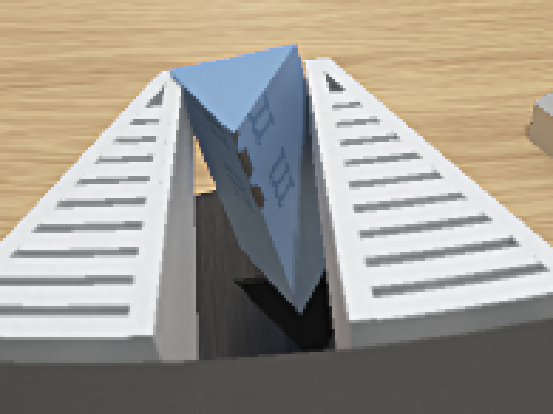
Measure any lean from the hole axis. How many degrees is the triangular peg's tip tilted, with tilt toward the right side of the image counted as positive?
9°
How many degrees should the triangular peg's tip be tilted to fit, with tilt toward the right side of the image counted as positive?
-9°
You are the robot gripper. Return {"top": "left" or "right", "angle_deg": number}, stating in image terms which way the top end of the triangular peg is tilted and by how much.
{"top": "left", "angle_deg": 9}
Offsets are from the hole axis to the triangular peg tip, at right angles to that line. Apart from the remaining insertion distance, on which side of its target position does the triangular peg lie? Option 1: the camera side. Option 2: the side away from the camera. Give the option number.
2
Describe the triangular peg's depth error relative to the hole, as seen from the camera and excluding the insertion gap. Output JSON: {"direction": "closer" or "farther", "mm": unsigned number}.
{"direction": "farther", "mm": 4.9}
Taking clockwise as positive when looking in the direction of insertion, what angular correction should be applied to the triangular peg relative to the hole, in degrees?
-4°
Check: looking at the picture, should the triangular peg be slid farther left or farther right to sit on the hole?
Farther right
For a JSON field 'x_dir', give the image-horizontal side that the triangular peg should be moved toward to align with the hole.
right
